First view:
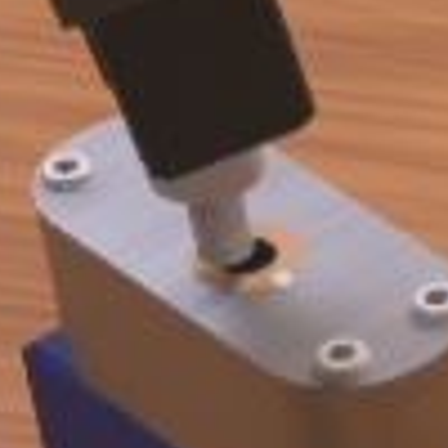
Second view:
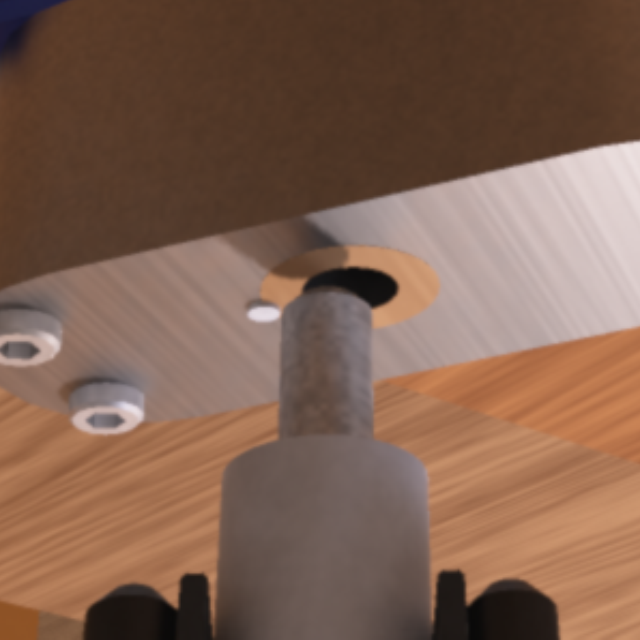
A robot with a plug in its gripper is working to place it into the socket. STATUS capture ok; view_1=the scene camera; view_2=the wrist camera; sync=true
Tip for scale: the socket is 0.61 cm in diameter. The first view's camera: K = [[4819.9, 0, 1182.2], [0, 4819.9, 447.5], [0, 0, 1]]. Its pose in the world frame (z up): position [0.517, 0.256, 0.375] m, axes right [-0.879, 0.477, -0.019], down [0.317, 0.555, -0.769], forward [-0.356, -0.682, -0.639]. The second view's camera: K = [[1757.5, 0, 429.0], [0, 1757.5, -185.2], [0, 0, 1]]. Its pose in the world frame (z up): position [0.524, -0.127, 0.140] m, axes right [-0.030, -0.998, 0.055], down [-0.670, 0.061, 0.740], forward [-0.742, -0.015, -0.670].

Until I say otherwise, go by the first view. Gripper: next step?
Shift the plug 2 mm to the right and 2 mm further from the camera. Then guide it straight in.
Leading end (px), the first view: x=226, y=254
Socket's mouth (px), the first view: x=246, y=256
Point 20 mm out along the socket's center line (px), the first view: x=216, y=90
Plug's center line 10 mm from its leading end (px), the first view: x=209, y=175
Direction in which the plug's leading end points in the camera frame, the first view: [0.03, 0.74, 0.67]
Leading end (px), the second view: x=327, y=302
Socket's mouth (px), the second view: x=350, y=289
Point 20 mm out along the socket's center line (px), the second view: x=359, y=624
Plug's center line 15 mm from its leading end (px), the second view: x=324, y=551
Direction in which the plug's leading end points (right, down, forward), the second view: [-0.03, -0.72, 0.69]
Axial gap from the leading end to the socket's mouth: 2 mm
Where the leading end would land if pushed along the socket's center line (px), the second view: x=326, y=273
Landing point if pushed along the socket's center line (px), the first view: x=229, y=270
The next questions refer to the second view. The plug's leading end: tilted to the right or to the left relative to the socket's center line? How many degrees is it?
Right, 1.6°
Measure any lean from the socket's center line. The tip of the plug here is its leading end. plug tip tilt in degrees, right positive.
1.6
